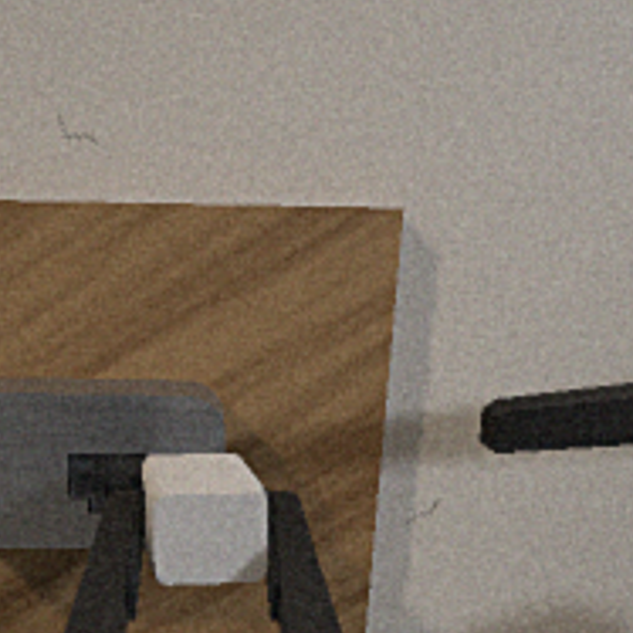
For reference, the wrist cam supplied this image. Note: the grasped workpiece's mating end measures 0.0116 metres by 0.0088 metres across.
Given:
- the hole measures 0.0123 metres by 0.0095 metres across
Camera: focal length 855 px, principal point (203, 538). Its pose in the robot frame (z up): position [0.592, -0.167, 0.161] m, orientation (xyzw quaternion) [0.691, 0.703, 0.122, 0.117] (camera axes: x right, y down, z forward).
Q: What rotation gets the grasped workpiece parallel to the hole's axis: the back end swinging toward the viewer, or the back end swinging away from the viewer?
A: Away
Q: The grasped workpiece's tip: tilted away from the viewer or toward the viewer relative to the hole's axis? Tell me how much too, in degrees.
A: 5.1° away
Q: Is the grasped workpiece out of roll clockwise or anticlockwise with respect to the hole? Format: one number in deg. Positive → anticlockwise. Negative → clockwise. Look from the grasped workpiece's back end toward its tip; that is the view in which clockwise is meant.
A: 1.1
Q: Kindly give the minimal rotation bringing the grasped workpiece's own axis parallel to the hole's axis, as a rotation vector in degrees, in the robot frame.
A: [5, 4, 0]
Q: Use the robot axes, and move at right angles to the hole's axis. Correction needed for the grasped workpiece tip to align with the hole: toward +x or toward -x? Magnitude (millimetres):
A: 1.0 mm +x
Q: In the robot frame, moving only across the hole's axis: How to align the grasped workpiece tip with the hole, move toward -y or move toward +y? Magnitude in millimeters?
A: 13.1 mm -y
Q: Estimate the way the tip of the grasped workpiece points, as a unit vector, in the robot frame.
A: [0.07, -0.09, -0.99]
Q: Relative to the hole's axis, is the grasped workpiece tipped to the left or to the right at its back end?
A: Right
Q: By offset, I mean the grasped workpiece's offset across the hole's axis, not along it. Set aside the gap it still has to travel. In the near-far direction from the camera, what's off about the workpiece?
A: It's too near the camera.
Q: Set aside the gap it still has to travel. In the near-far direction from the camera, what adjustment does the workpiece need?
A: Move it farther from the camera.
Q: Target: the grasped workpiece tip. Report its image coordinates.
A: (184, 474)
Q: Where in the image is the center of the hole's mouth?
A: (106, 476)
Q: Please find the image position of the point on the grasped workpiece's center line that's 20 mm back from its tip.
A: (195, 500)
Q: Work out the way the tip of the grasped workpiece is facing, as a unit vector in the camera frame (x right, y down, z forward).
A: [-0.10, -0.26, 0.96]
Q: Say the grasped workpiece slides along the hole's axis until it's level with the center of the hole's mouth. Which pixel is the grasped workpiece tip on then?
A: (184, 472)
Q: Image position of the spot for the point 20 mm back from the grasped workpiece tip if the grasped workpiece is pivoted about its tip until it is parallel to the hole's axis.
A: (182, 510)
